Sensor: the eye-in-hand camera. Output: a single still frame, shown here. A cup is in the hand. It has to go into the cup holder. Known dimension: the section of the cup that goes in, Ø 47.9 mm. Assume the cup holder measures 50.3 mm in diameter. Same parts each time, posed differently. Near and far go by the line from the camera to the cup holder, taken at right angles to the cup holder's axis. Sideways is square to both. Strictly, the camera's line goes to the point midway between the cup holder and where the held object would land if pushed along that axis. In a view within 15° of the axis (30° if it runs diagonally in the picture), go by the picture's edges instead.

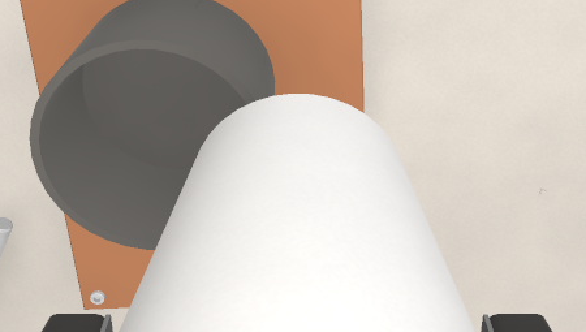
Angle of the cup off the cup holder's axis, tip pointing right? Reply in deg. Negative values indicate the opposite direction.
+0.3
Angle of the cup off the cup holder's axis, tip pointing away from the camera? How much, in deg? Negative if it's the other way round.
+0.1
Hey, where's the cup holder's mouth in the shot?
(150, 151)
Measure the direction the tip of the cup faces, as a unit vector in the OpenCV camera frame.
[0.00, -0.34, 0.94]

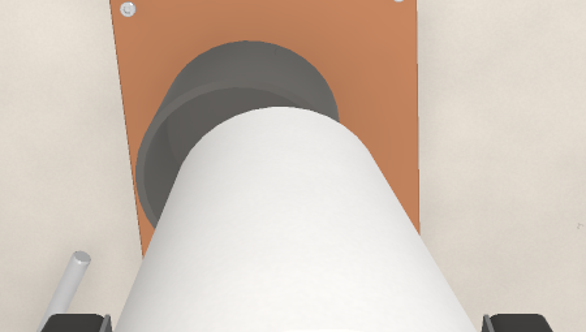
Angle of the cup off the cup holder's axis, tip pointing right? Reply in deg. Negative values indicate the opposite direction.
-3.8
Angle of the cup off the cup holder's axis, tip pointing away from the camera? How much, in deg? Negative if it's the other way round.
0.0
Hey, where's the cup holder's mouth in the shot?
(241, 179)
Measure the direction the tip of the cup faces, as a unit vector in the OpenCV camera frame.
[-0.07, -0.25, 0.97]

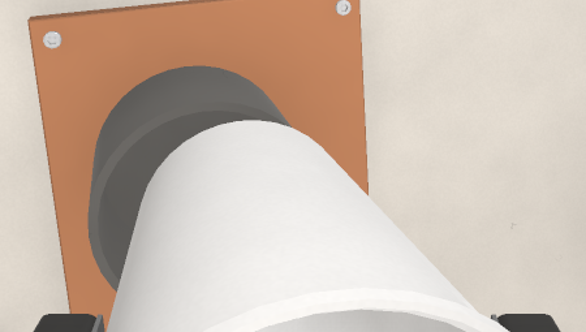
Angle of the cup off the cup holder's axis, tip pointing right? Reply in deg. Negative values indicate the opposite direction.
+3.5
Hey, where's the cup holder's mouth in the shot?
(210, 214)
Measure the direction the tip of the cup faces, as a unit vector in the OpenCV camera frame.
[-0.19, -0.18, 0.97]

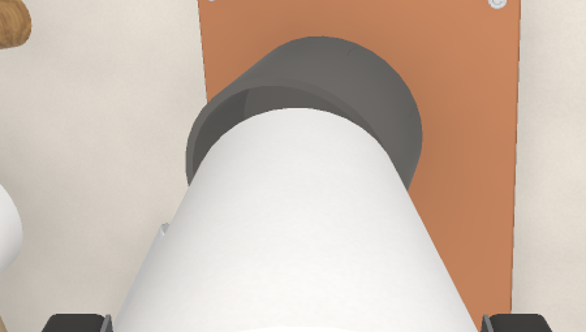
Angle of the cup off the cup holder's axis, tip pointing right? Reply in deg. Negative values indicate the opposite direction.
-16.1
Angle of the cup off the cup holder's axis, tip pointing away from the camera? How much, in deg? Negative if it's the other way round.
+11.1
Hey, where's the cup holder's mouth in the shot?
(285, 184)
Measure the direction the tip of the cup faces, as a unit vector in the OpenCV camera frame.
[0.00, -0.25, 0.97]

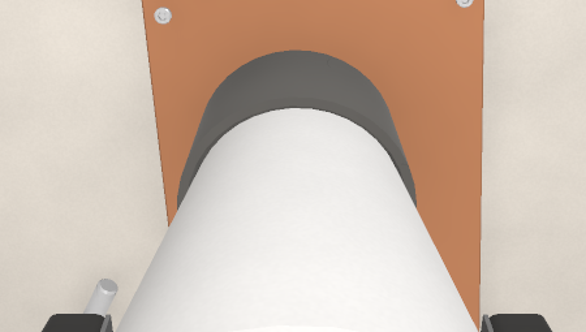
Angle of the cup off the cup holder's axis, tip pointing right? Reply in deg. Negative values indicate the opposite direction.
+0.2
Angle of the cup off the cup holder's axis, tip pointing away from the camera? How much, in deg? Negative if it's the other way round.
+0.4
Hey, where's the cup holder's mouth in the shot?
(296, 209)
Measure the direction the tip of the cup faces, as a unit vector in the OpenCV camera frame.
[0.00, -0.25, 0.97]
